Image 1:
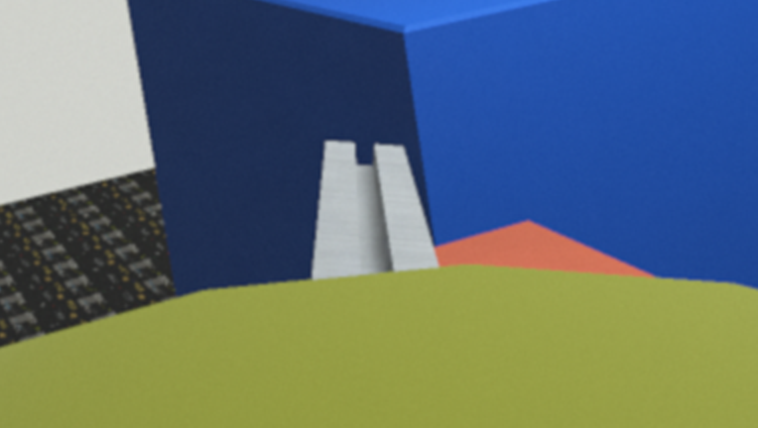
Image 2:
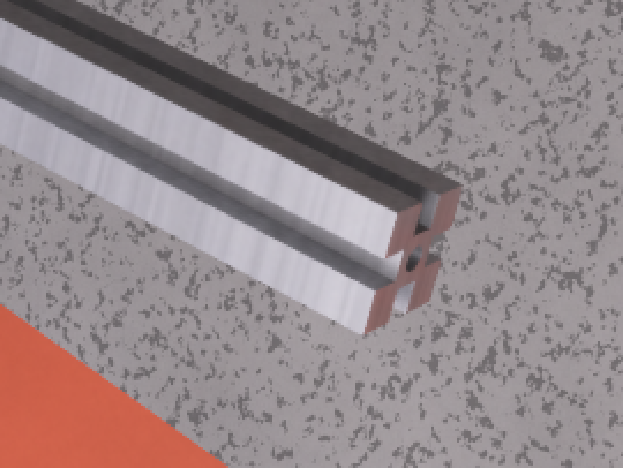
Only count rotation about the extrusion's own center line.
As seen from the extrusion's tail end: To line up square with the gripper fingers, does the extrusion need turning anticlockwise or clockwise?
anticlockwise
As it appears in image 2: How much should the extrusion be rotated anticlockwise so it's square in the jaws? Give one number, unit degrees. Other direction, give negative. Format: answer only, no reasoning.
-5
